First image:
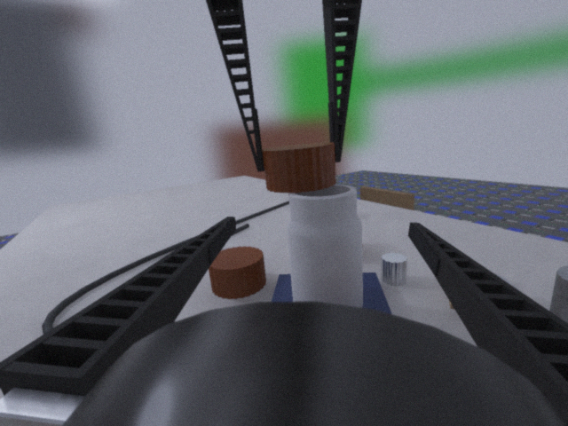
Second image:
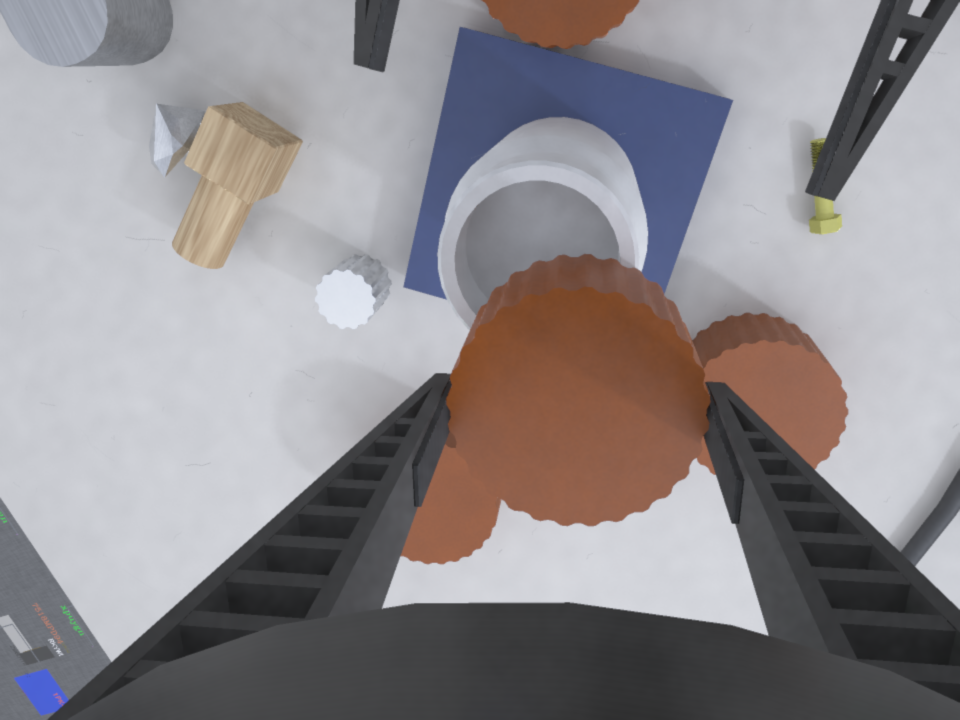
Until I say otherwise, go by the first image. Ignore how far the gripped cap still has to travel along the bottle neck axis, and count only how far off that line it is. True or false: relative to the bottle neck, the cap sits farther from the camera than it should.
True
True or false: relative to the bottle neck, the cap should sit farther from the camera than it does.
False
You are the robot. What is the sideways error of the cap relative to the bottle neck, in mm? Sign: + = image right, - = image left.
-13.2 mm
